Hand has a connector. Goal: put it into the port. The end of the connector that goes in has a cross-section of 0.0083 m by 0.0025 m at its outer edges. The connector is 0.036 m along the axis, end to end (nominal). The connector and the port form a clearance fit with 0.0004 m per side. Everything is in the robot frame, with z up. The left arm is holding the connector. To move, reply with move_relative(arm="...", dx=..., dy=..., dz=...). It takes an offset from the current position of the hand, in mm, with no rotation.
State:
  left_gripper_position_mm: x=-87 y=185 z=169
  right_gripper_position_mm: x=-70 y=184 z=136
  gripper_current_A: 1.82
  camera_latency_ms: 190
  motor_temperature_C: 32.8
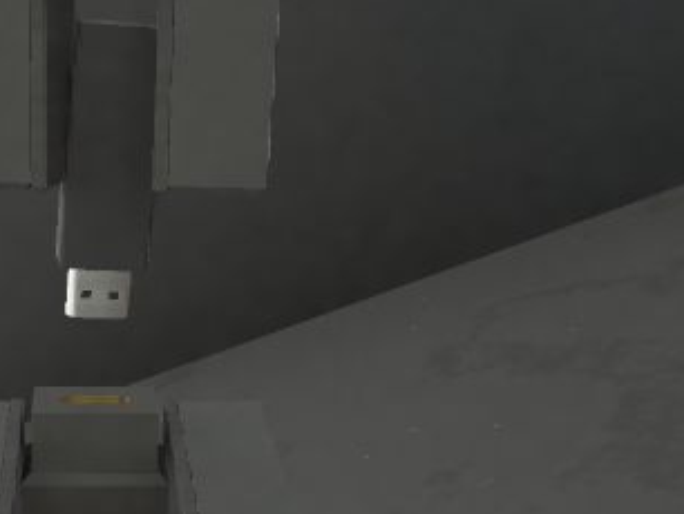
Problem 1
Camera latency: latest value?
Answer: 190 ms
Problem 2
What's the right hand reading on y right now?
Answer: 184
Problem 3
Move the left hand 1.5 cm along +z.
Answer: move_relative(arm="left", dx=0, dy=0, dz=15)
